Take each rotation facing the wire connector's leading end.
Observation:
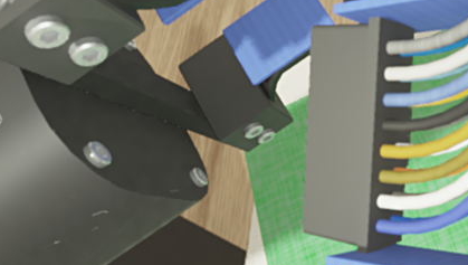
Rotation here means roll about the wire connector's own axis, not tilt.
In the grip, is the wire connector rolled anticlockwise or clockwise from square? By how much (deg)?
Clockwise, 5°
